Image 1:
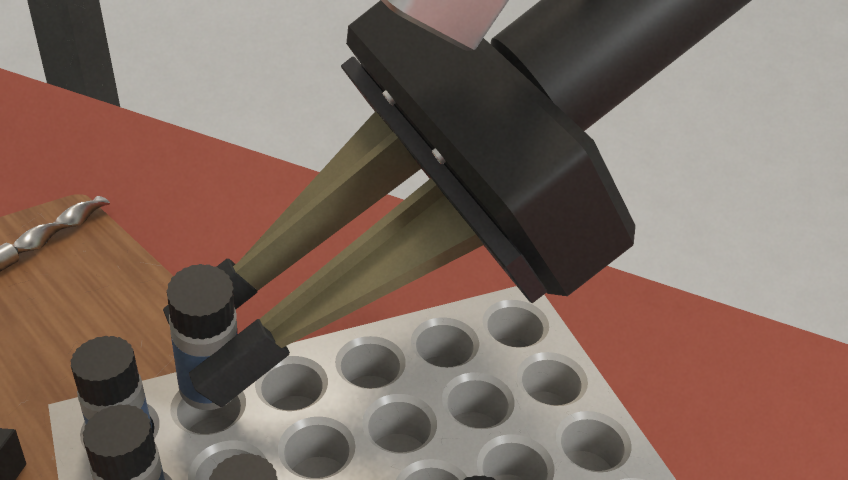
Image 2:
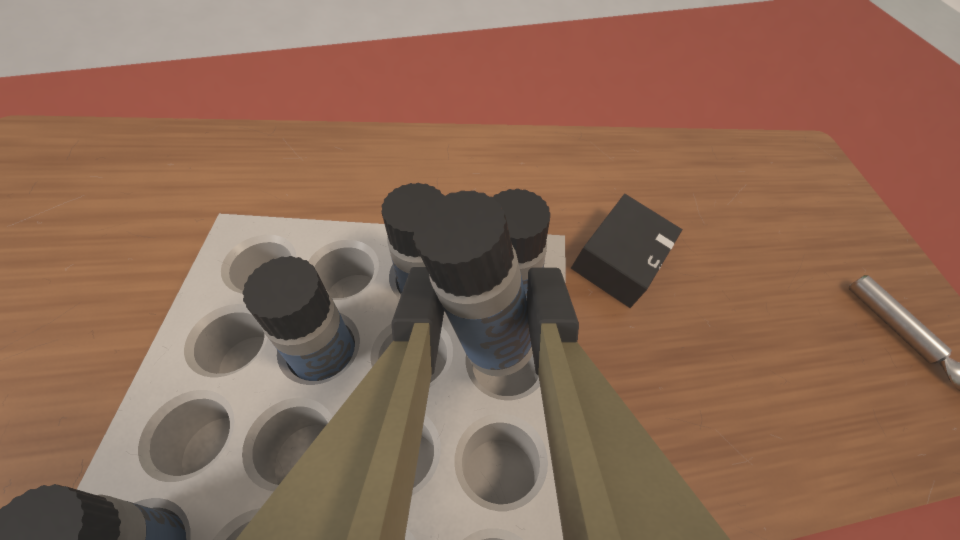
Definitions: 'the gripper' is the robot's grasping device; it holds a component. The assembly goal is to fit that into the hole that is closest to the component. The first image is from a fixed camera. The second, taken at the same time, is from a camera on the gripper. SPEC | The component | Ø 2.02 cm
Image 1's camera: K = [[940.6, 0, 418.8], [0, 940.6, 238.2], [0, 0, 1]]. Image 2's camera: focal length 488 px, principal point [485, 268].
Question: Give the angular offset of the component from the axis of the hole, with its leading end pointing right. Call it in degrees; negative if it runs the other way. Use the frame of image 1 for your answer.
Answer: -1

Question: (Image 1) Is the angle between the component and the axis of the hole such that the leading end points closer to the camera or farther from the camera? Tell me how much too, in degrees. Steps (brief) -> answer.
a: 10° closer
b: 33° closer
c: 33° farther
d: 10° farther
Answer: Leading end at [209, 386]
50 mm back along its center line: [201, 300]
If it were straight, that would be at [193, 278]
The difference has a component of 20.5 px closer to the camera
At about 2.25 px/mm, that's 20.5 / 2.25 = 9.1 mm
Its rear end leans asin(9.1 / 50) = 10° that way, so its leading end points farther from the camera
Final answer: d

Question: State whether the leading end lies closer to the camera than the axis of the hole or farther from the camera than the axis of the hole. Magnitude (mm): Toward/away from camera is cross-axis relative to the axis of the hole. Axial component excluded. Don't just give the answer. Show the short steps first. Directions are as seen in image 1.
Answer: Image 1: leading end at [209, 386], hole at [208, 405]
Image 2: leading end at [501, 346], hole at [506, 359]
Let g be the gap along the axis, d the offset away from image 1's camera, and s the offset to the right in image 1
s ≈ 1.3 mm
In image 1 it looks 6.0 mm out along the axis: 0.65 g + 0.76 d = 6.0
In image 2 it looks -2.0 mm across the axis (right is positive): 1.0 d - 0.07 s = -2.0
Solving: g = 11.5 mm, d = -1.9 mm
Final answer: 1.9 mm closer

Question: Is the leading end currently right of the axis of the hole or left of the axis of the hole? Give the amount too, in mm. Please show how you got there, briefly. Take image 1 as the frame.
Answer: Leading end at [209, 386], hole at [208, 405]
Gap along the axis ≈ 11.5 mm
Pushed straight in, it lands at [212, 408]
Its miss has a component of 3.8 px right
Scale that way ≈ 2.96 px/mm
Offset = 3.8 / 2.96 = 1.3 mm
Final answer: 1.3 mm right
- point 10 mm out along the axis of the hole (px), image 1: [205, 386]
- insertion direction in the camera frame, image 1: [-0.05, 0.76, 0.65]
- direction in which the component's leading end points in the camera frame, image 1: [-0.12, 0.64, 0.76]
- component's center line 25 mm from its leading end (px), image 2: [485, 302]
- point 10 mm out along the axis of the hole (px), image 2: [508, 345]
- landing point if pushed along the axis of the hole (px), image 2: [500, 362]

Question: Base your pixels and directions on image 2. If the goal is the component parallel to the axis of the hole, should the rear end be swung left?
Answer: no

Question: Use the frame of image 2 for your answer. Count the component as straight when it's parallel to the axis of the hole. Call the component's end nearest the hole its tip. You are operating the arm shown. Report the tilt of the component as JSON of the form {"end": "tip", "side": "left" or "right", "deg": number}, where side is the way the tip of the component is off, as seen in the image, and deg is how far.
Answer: {"end": "tip", "side": "right", "deg": 11}

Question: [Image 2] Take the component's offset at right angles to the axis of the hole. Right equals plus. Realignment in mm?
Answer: 2.1 mm

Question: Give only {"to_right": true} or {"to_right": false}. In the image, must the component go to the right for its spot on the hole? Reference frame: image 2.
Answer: {"to_right": true}
